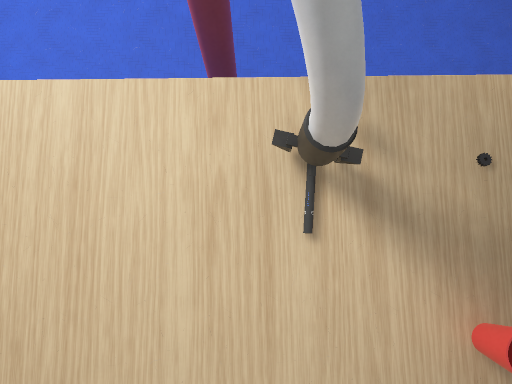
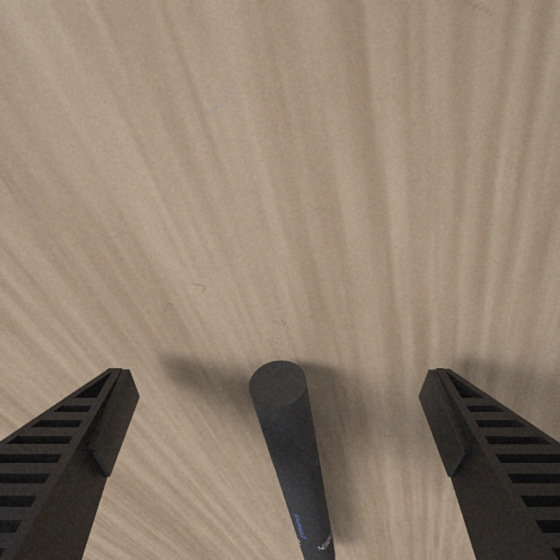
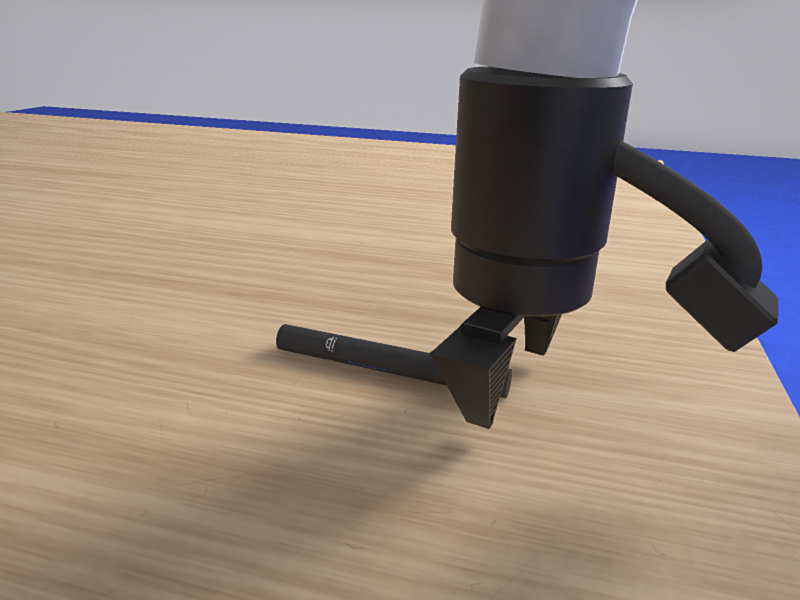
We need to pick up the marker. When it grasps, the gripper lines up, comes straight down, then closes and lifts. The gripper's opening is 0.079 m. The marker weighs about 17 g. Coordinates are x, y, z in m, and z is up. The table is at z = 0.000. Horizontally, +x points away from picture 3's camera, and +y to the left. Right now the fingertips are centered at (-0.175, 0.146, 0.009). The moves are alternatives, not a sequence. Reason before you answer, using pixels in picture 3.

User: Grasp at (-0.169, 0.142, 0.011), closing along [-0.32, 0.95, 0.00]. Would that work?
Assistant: Open fingertips: (448, 386) and (577, 365)
Their height above the table: 0.011 m
Way in: clear.
The fingers overlap it by 0.005 m from their tips.
They only catch its edge, so the first finger pushes it aside.
Answer: No.

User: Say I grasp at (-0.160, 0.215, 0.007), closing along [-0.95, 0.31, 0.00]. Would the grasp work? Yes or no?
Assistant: Open fingertips: (356, 406) and (404, 339)
Their height above the table: 0.007 m
Way in: clear.
The fingers overlap it by 0.009 m from their tips.
Width at the pads: 0.015 m
Once gripped, the pads press on it head-on.
Weight: about 17 g
Center of mass: (389, 358), 0.000 m horizontally from the middle of where it's gripped
The pads can hold that.
Answer: Yes

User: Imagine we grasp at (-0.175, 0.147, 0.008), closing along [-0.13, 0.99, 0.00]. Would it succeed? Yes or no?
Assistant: Open fingertips: (436, 388) and (578, 381)
Their height above the table: 0.008 m
Way in: clear.
The fingers overlap it by 0.008 m from their tips.
They meet a corner or a slope.
That's too steep for friction to hold.
Answer: No

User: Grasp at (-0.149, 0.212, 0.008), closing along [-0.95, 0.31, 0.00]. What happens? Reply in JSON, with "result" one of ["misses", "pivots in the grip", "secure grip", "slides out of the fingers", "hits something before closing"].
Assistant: Open fingertips: (364, 393) and (409, 330)
Their height above the table: 0.008 m
Way in: clear.
The fingers overlap it by 0.008 m from their tips.
Width at the pads: 0.015 m
Once gripped, the pads press on it about 5° from head-on.
Weight: about 17 g
Center of mass: (389, 358), 0.001 m horizontally from the middle of where it's gripped
The pads can hold that.
Answer: {"result": "secure grip"}

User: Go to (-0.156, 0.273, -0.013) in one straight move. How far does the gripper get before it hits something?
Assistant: Path of the gripper's tip: (510, 383) to (282, 393)
Height above the table: 0.009 m to -0.013 m
After 0.053 m, a finger hits the table at (452, 360).
Answer: About 0.053 m
